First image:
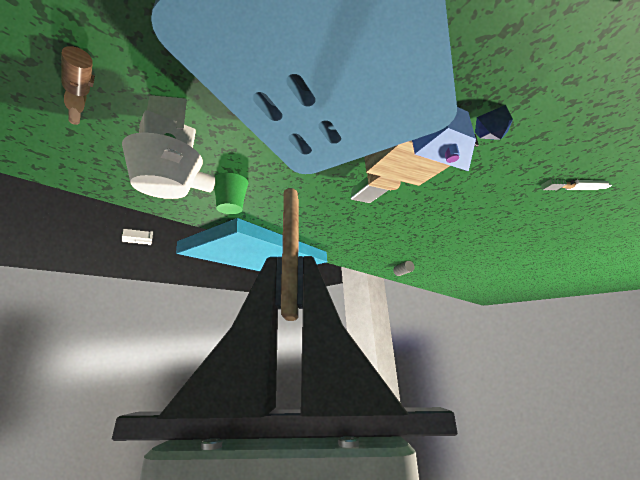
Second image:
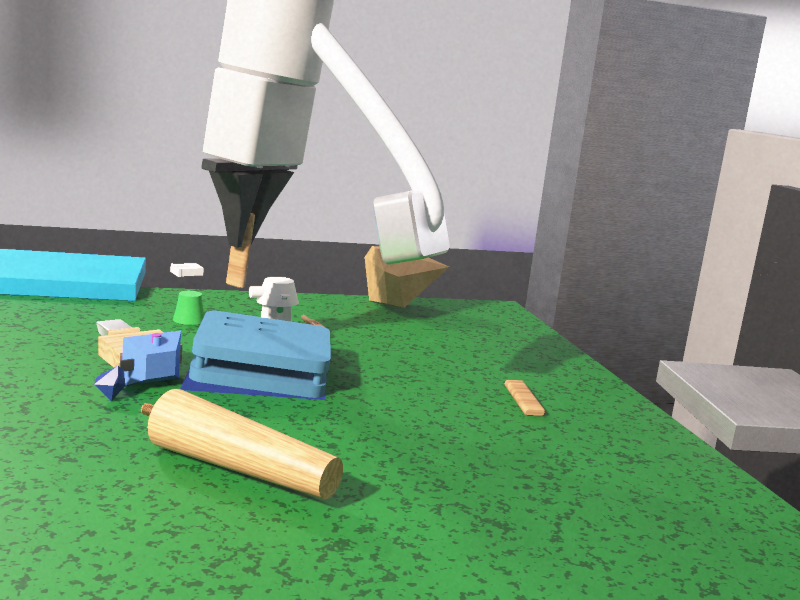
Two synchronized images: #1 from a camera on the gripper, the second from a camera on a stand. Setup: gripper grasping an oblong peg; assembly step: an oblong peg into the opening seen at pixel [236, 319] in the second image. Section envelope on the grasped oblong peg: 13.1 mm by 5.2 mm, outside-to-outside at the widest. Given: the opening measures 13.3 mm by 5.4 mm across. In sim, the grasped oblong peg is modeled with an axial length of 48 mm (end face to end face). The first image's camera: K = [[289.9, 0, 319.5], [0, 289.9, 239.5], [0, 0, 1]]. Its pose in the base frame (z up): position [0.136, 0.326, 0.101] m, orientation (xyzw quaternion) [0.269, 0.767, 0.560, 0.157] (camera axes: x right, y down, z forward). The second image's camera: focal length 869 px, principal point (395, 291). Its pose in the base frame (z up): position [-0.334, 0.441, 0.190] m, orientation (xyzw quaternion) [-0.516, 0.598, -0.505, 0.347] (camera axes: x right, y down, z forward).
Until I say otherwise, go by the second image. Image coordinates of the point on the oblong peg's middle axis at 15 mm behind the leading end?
(238, 262)
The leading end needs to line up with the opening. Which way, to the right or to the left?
right
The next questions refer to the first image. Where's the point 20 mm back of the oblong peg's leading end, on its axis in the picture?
(290, 242)
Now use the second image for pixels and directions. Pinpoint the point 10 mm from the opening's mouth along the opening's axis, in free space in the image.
(238, 304)
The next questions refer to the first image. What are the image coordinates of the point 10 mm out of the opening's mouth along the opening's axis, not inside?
(300, 164)
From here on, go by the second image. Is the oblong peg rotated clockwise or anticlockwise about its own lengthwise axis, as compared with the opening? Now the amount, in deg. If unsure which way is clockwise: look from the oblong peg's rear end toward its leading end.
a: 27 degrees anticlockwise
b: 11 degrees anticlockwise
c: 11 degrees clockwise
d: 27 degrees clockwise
d
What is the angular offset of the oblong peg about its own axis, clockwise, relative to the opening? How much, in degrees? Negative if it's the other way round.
+27
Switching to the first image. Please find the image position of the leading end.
(291, 195)
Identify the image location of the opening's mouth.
(300, 144)
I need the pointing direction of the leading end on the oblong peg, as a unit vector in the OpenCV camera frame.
[-0.03, -0.92, 0.38]
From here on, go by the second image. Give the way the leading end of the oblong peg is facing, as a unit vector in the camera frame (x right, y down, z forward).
[-0.18, 0.95, 0.24]
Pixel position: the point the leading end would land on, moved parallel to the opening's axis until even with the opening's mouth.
(231, 315)
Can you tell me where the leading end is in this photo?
(235, 285)
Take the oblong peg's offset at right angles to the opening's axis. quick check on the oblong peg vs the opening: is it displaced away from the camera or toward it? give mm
away from the camera, 6.9 mm
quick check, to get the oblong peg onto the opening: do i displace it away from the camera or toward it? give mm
toward the camera, 6.9 mm
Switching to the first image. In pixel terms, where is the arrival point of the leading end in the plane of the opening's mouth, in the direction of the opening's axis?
(291, 155)
